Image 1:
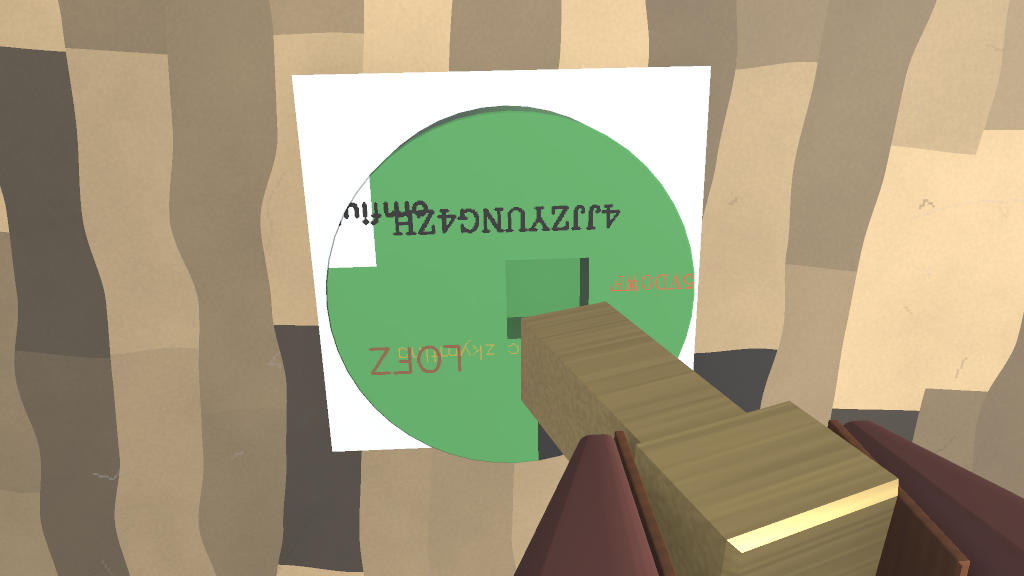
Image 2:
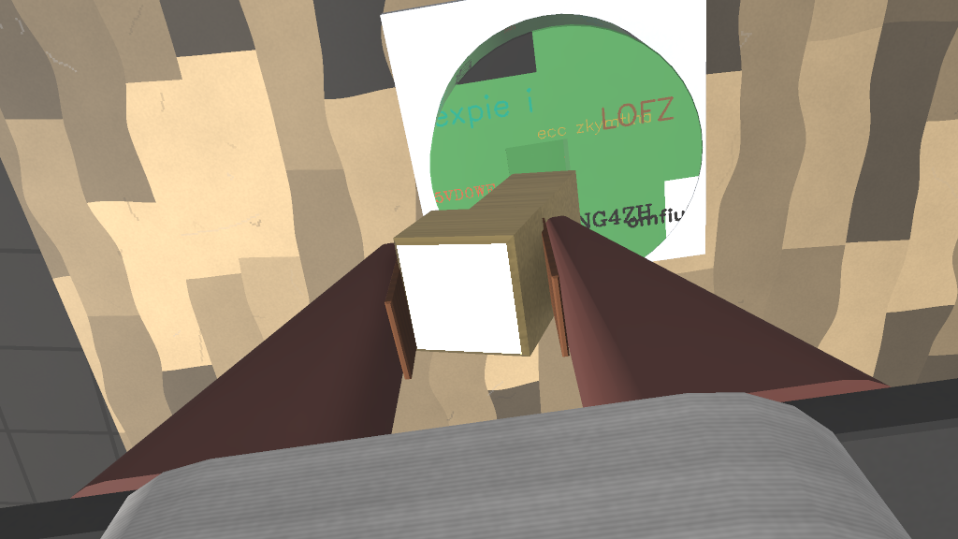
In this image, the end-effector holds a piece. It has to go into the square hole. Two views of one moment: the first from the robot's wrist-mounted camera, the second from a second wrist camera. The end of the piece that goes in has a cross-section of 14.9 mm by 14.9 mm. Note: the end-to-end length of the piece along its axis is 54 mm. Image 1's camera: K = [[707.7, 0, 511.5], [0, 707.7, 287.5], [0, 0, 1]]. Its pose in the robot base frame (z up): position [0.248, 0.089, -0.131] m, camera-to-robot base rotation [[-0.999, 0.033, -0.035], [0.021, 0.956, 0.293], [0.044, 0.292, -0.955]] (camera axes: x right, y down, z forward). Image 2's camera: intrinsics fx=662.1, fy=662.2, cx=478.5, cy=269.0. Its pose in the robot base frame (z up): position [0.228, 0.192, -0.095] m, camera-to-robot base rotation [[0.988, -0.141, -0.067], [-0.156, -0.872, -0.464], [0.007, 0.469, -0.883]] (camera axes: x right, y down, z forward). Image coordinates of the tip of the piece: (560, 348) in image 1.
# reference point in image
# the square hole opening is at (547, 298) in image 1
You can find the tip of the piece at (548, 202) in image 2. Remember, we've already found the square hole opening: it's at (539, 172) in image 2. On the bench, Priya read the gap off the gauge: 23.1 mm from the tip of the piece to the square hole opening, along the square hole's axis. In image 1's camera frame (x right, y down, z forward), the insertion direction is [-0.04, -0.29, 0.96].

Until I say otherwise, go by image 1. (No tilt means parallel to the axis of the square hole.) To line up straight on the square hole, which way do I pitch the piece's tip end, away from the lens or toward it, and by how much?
Away from the lens, 13°
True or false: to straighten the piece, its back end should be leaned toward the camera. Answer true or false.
true
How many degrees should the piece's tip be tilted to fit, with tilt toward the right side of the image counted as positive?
18°
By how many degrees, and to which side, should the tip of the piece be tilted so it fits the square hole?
18° to the right
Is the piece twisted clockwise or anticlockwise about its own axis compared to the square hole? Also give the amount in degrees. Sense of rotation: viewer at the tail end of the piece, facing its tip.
1 degree anticlockwise
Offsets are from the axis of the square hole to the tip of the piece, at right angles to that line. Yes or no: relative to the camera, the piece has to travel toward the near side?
Yes
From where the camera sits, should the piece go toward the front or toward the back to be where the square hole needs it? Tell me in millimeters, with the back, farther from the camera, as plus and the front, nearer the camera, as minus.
-1.0 mm
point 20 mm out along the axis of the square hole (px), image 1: (558, 335)
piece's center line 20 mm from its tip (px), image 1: (624, 413)
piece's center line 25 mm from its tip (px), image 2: (514, 238)
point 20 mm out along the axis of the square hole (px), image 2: (547, 201)
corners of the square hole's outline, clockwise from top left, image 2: (505, 148), (567, 138), (572, 196), (513, 205)
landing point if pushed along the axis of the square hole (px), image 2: (539, 169)
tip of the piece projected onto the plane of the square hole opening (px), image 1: (547, 303)
